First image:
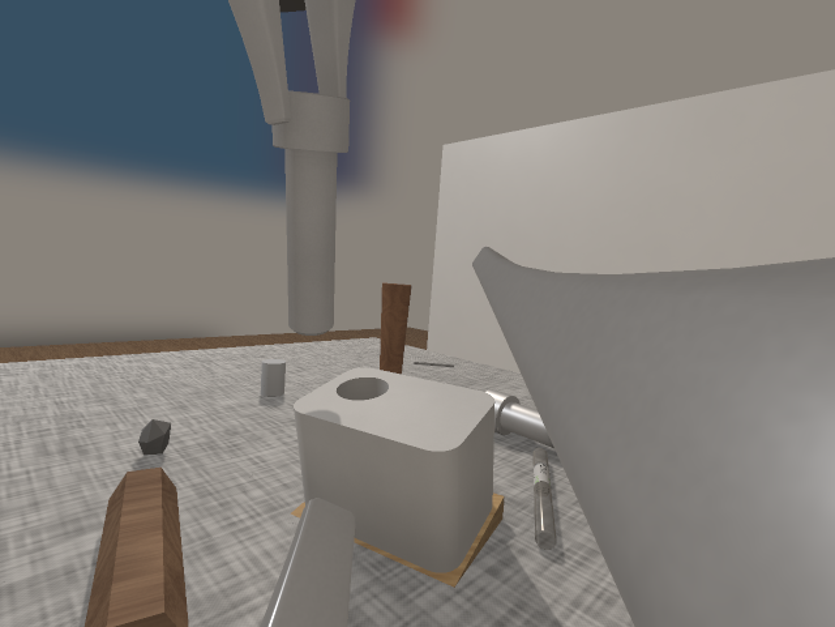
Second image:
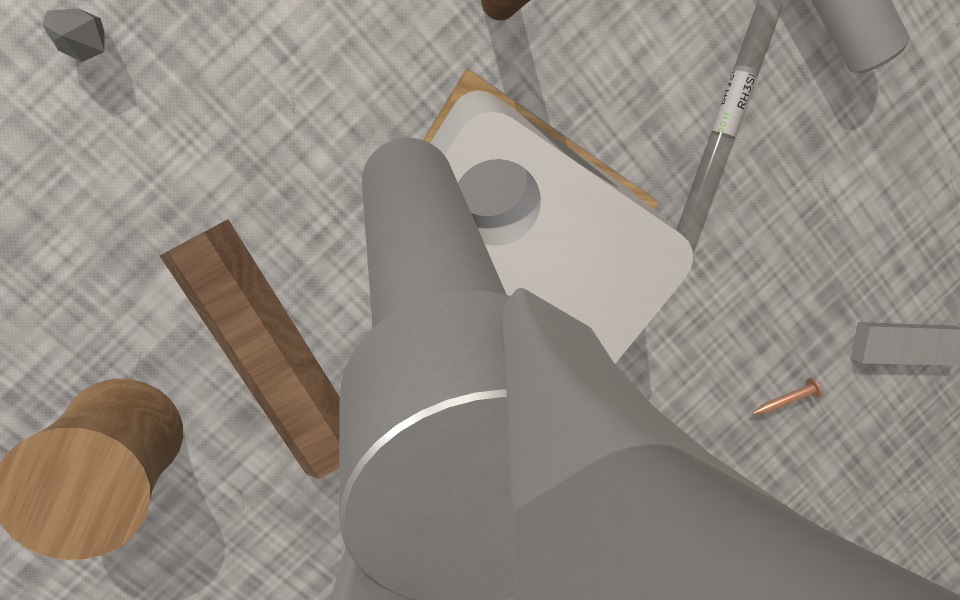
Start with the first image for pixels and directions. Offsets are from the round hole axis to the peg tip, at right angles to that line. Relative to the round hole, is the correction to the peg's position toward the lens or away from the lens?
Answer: Toward the lens
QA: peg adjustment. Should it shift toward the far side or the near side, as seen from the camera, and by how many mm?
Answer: Near side, 16 mm
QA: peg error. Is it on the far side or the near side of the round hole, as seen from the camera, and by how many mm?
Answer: Far side, 16 mm
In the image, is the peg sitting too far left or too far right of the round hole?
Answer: Left
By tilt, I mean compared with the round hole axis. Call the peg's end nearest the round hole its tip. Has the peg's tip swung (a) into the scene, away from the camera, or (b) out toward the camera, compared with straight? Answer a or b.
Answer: a
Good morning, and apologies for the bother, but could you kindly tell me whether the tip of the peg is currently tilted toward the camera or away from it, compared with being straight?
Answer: Away
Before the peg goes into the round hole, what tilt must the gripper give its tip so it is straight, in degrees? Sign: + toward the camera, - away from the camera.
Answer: +7.3°
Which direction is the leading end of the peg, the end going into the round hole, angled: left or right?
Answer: left
